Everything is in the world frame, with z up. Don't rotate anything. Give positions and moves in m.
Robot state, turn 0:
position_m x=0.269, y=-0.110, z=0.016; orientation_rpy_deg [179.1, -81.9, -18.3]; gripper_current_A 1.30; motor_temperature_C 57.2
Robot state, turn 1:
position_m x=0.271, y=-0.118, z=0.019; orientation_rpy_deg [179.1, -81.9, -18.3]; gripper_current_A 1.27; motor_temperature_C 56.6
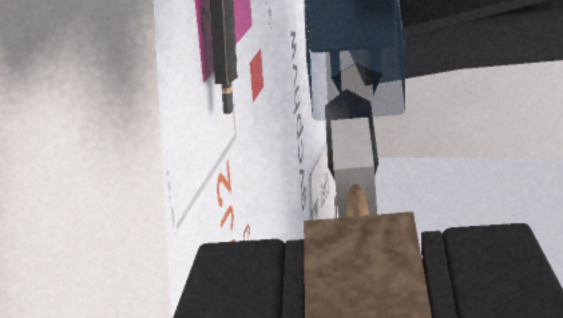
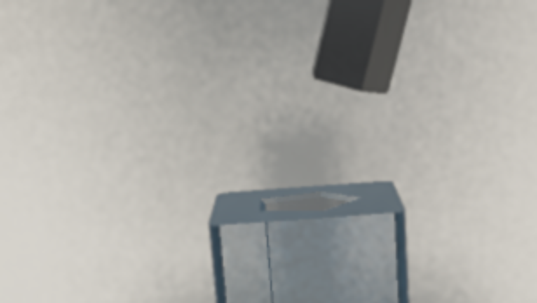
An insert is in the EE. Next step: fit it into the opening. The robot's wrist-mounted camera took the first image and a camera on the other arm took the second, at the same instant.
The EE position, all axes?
x=0.271, y=-0.118, z=0.019
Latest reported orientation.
[179.1, -81.9, -18.3]
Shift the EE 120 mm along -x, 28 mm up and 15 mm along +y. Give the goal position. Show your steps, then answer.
Now at x=0.271, y=-0.118, z=0.019
Move by x=-0.120, y=0.015, z=0.028
x: 0.271 - 0.120 = 0.151
y: -0.118 + 0.015 = -0.103
z: 0.019 + 0.028 = 0.047
=> x=0.151, y=-0.103, z=0.047
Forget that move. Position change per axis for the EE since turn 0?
x=0.002, y=-0.008, z=0.003
